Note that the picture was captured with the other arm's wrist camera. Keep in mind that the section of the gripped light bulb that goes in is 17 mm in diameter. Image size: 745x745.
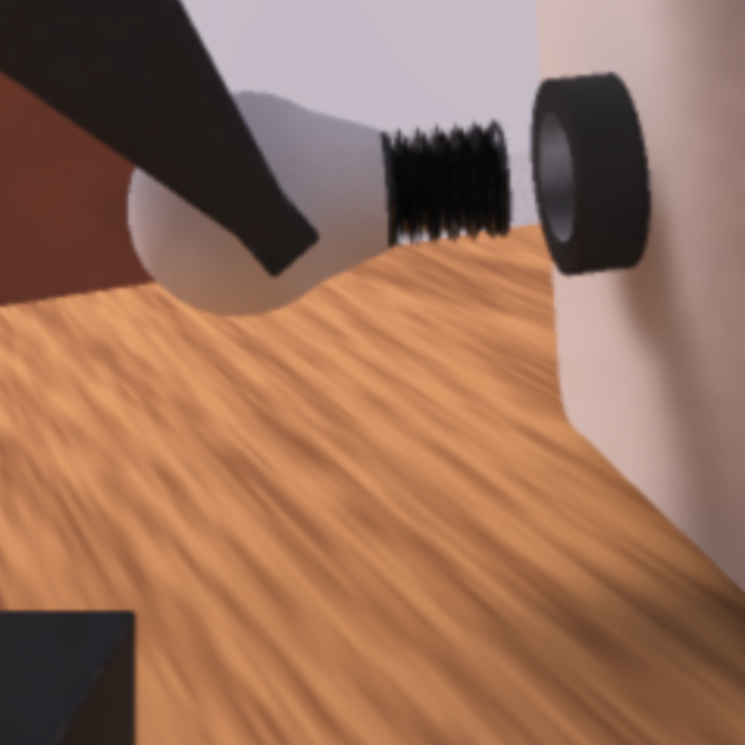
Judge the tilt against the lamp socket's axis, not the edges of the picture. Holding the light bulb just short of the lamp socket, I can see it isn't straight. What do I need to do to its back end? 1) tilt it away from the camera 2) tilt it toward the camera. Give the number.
2

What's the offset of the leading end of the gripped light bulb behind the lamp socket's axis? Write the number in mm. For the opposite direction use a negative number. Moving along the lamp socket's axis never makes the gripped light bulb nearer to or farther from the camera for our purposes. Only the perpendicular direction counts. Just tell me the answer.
-3
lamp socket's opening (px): [556, 176]
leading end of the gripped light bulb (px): [503, 178]
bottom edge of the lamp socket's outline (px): [563, 241]
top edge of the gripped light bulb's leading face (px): [498, 123]
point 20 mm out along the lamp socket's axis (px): [419, 192]
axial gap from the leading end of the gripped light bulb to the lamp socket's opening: 8 mm
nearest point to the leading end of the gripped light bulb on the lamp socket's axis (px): [499, 183]
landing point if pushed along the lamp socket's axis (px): [560, 171]
